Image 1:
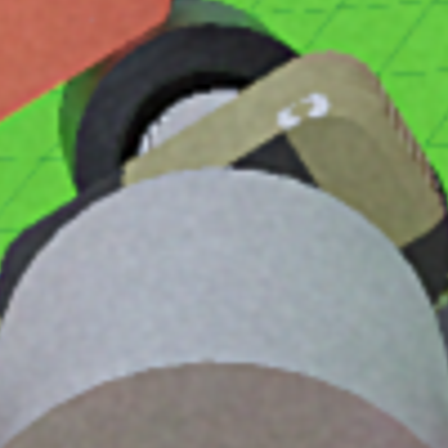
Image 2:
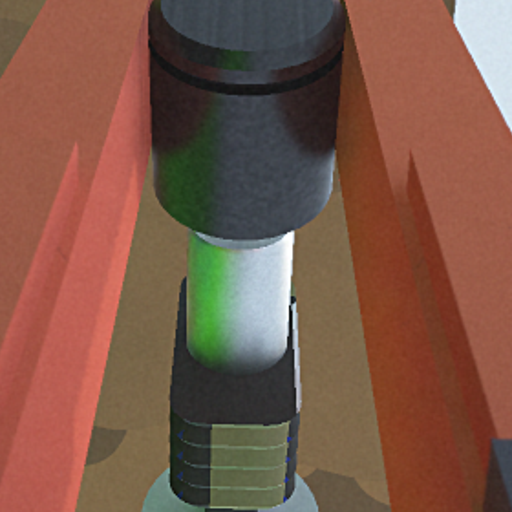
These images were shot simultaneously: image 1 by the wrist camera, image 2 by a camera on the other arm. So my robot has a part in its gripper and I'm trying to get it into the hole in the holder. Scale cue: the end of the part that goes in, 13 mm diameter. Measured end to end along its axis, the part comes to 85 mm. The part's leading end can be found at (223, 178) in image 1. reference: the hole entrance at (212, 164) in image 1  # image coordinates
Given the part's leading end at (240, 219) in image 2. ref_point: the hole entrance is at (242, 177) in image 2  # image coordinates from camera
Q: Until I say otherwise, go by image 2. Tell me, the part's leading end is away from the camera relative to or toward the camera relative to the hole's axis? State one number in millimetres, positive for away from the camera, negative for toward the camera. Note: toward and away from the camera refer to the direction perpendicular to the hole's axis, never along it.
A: 0
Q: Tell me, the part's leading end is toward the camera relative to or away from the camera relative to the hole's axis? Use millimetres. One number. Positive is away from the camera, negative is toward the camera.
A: 0
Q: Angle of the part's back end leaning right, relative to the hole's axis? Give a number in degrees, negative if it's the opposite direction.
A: 0
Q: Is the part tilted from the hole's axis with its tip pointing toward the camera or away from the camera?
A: Away
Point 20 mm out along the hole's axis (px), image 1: (242, 208)
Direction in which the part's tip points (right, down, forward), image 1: [0.00, -0.35, 0.94]
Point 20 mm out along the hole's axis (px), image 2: (239, 298)
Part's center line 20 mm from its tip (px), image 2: (236, 348)
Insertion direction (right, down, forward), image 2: [0.02, -0.84, -0.54]
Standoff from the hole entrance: 7 mm
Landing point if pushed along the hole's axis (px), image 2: (241, 177)
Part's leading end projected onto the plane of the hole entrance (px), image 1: (213, 164)
